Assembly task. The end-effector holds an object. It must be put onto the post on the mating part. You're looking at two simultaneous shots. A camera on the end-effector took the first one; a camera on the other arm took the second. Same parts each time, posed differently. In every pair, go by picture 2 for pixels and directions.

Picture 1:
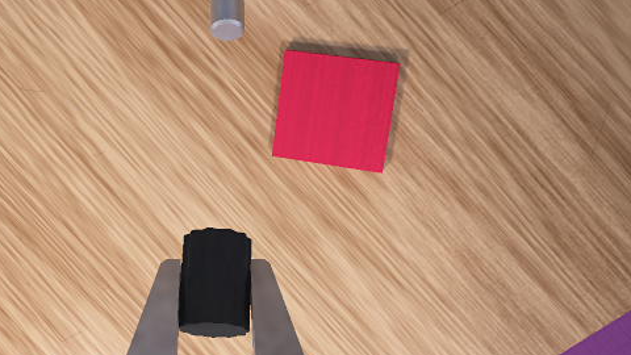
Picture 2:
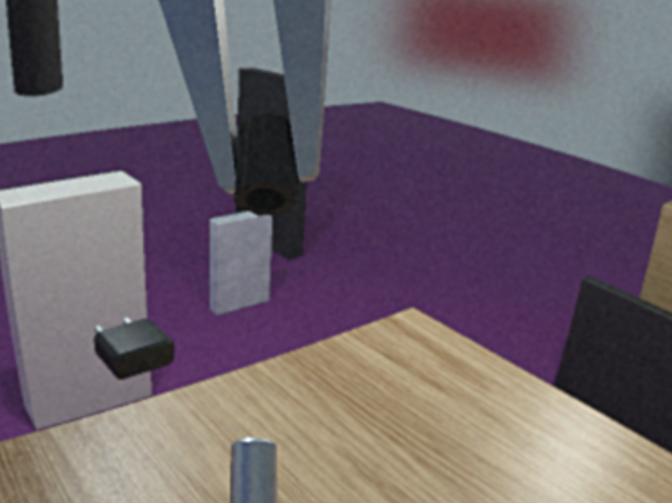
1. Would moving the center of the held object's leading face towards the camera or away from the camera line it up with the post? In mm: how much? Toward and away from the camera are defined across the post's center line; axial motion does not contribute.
0.7 mm away
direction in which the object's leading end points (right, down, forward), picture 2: [-0.05, 0.85, -0.52]

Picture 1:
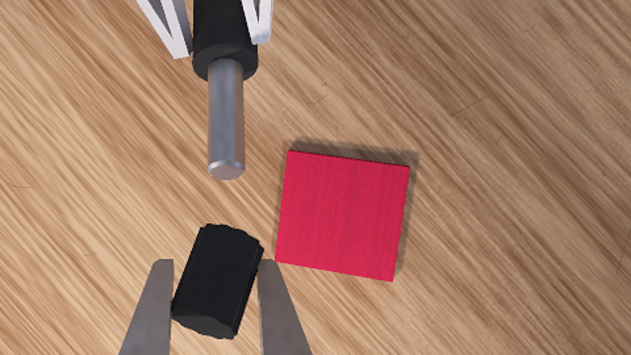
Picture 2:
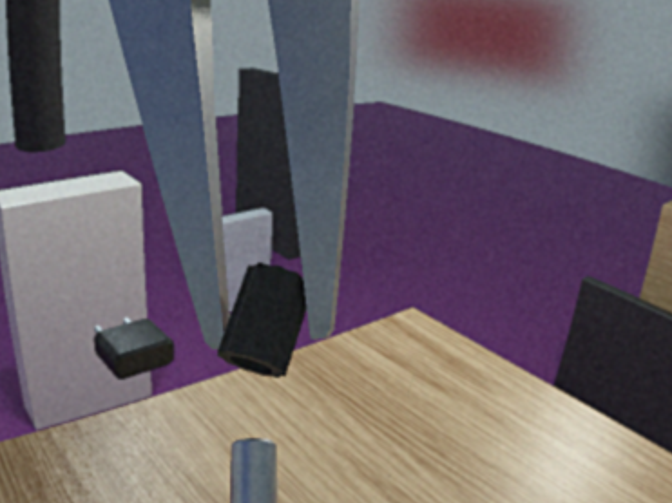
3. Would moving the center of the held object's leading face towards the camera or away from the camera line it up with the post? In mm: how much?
1.2 mm towards
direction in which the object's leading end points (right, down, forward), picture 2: [-0.31, 0.86, -0.42]

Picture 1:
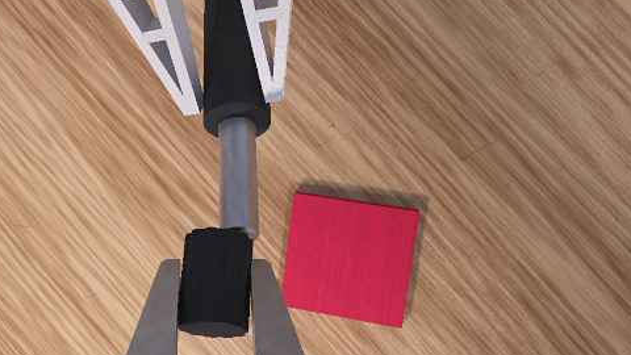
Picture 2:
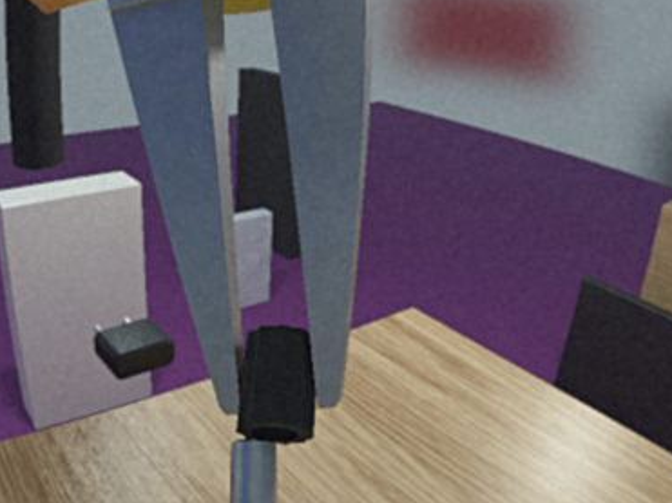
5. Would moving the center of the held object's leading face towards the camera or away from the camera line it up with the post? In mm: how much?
2.6 mm away
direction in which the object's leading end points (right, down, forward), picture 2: [-0.09, 0.82, -0.57]

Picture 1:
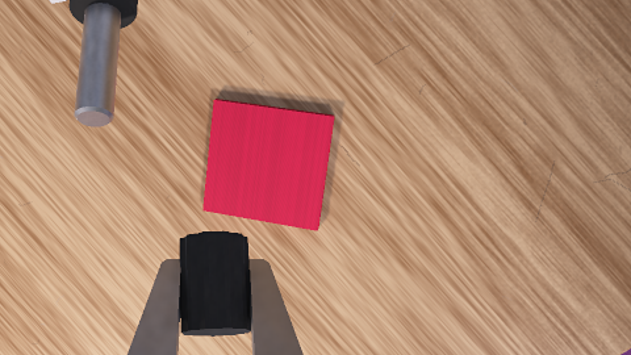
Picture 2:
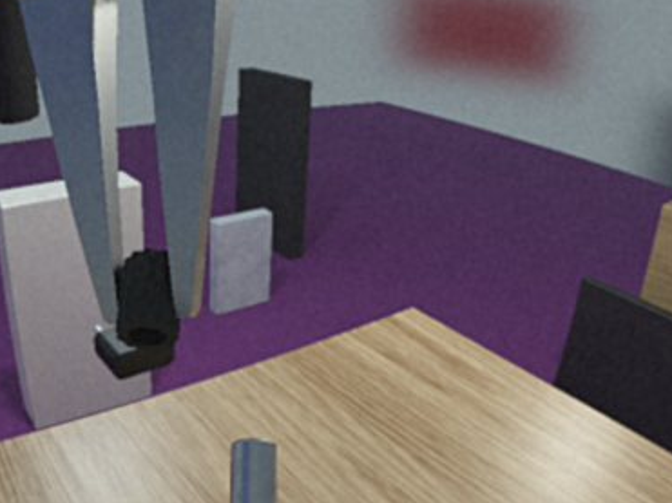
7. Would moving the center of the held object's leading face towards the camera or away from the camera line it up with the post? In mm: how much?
14.8 mm towards
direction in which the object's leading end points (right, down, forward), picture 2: [0.00, 0.79, -0.61]

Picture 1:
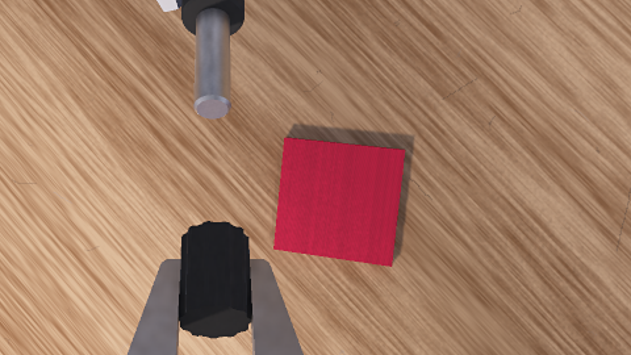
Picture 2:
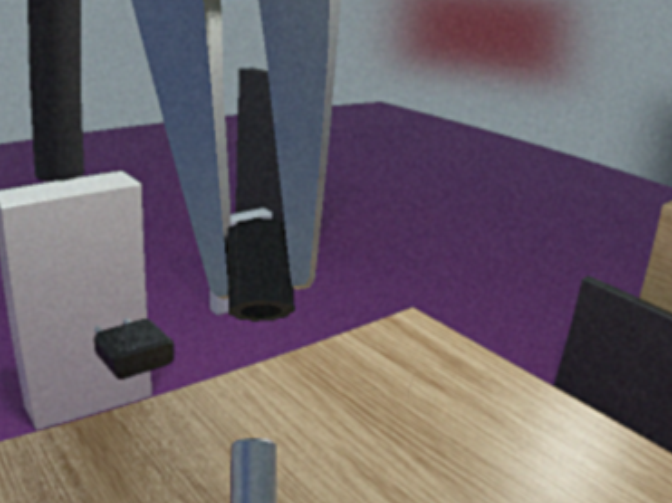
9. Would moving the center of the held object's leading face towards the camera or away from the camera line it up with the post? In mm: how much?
6.9 mm towards
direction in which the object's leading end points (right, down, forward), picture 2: [0.03, 0.89, -0.45]

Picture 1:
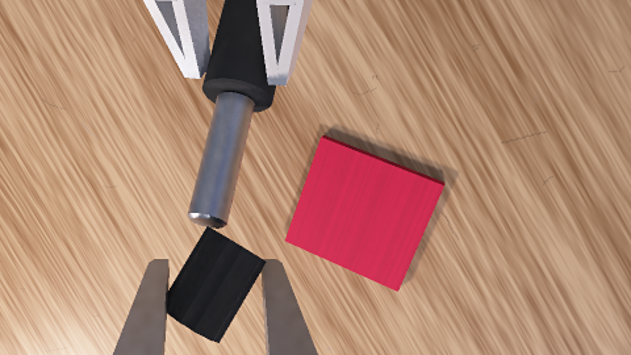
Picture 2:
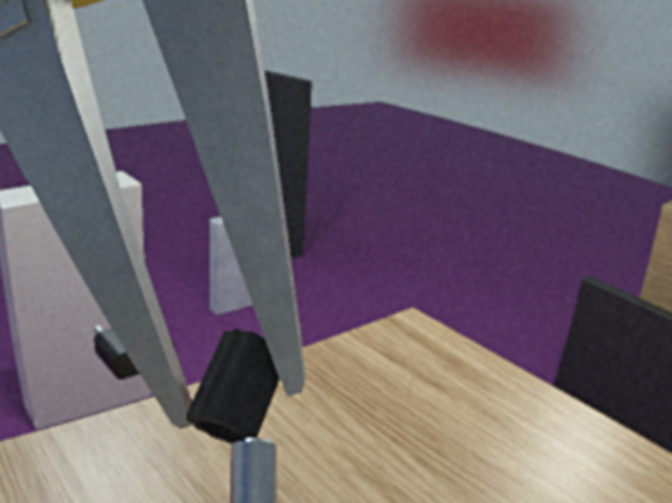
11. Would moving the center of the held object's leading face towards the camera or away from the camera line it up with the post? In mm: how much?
3.0 mm towards
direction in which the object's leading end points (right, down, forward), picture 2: [-0.35, 0.75, -0.55]
